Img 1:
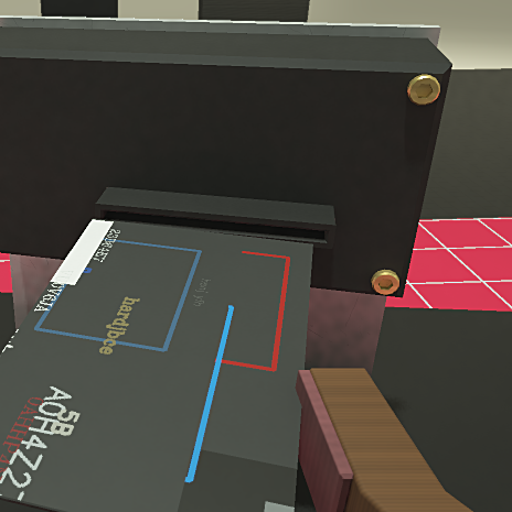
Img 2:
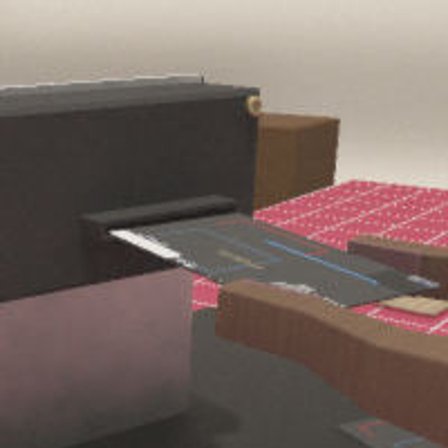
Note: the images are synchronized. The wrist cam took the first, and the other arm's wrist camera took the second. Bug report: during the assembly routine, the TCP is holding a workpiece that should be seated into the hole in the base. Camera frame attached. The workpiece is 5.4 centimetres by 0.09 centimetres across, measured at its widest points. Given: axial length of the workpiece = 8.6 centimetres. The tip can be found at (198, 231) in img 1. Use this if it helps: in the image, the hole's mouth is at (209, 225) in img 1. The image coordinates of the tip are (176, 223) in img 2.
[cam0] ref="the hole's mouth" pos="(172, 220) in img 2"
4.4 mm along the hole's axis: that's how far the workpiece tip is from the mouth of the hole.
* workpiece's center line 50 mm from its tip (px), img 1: (150, 359)
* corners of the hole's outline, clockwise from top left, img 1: (103, 211), (325, 232), (324, 240), (103, 219)
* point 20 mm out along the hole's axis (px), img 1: (198, 261)
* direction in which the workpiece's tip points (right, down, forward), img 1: [0.29, -0.49, 0.83]
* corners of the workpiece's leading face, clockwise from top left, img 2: (112, 231), (235, 213), (235, 215), (112, 234)
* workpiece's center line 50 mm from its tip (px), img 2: (279, 264)
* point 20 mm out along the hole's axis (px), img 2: (212, 230)
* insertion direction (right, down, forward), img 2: [-0.55, -0.31, 0.78]
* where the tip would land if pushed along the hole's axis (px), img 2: (167, 220)
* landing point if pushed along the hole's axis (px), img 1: (200, 224)
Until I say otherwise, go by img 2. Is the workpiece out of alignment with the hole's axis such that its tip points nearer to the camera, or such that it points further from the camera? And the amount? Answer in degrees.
further, 1°
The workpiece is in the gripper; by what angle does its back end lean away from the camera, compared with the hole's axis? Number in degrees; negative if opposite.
-1
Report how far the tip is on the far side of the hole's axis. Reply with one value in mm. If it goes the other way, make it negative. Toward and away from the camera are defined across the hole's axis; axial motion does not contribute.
-2
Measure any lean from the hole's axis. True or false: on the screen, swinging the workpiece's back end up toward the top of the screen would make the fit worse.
False
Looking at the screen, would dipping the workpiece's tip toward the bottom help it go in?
Yes
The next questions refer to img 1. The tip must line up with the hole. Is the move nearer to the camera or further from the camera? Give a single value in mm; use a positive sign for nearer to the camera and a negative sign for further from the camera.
+1
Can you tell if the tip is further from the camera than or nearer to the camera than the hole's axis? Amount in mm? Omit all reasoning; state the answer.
further, 1 mm
